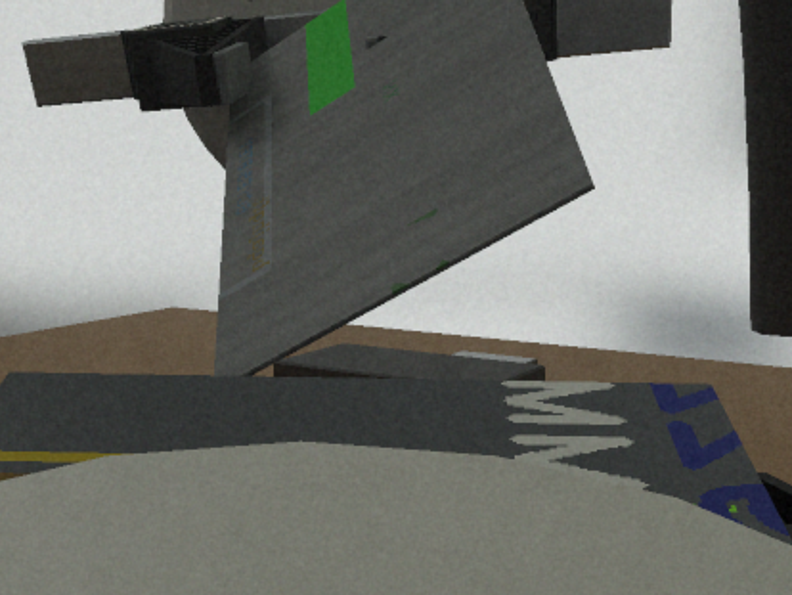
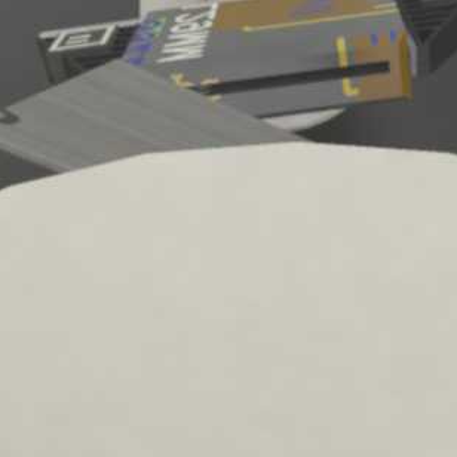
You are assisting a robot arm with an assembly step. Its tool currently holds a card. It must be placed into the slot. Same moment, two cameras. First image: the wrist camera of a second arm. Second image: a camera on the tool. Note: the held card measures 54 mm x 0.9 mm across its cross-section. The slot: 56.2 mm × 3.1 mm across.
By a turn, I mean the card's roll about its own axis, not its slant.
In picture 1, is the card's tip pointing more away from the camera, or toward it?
Toward

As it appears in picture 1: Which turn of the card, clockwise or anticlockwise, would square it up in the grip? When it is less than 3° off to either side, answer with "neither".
Clockwise

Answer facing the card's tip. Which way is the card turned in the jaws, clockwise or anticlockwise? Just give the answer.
Anticlockwise

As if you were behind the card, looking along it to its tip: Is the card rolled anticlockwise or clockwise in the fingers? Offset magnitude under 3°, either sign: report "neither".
Clockwise
